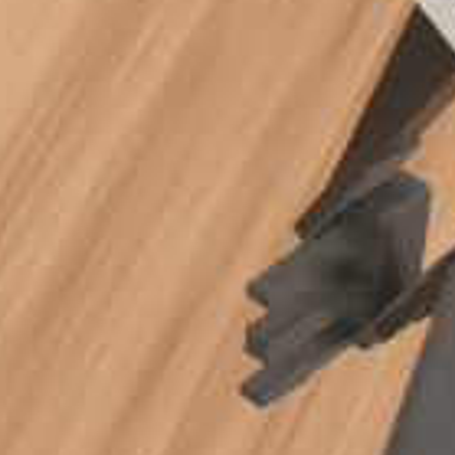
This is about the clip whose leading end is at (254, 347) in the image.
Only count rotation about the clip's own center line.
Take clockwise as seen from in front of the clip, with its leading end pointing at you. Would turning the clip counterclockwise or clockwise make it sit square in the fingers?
clockwise
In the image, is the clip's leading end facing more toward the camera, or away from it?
toward
